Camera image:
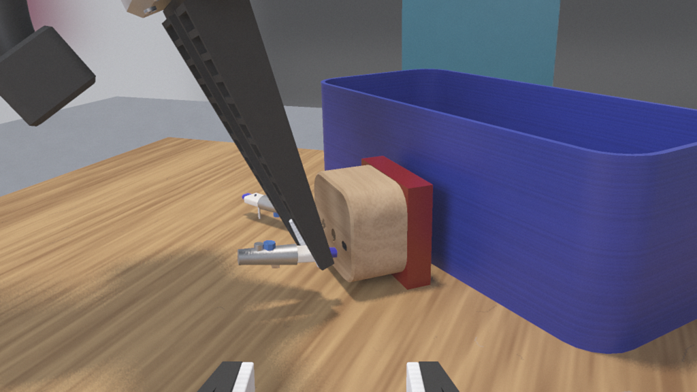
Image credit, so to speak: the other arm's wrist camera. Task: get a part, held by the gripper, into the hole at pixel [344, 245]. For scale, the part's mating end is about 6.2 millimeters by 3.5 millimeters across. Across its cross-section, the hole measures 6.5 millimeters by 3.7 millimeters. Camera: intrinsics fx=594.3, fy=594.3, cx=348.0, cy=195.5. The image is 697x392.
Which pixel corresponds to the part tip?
[335, 252]
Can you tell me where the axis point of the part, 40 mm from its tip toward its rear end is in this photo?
[243, 256]
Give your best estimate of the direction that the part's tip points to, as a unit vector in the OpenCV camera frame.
[0.96, -0.02, 0.27]
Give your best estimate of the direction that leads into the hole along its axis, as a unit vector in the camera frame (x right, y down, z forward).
[0.93, -0.14, 0.33]
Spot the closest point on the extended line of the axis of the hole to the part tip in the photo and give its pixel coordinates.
[331, 248]
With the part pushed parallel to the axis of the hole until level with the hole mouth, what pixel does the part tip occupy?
[349, 249]
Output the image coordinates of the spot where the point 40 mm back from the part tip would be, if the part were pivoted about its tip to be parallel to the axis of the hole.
[245, 269]
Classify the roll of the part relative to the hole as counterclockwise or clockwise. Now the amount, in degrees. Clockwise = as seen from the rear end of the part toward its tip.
Can't tell exactly from this view: somewhere between 19° clockwise and 15° counterclockwise. A closer look or another angle would help.
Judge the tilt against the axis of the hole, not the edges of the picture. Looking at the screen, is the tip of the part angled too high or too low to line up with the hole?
Too low
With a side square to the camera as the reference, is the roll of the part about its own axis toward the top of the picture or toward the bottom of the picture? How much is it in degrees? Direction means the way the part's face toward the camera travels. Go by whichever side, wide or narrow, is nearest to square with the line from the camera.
Unclear from this view: probably between 5° up and 28° down. A closer look or another angle would help.
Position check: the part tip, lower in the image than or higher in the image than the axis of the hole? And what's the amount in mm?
lower, 2 mm
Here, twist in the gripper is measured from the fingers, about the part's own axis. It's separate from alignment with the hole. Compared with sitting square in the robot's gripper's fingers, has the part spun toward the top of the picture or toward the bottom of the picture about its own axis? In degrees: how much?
Hard to tell from this view: probably between 13° up and 20° down. A closer look or another angle would help.
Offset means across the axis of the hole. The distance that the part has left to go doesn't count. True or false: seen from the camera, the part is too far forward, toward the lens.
True
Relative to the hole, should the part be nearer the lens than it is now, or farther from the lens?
Farther
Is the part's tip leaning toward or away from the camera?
It's leaning toward the camera.
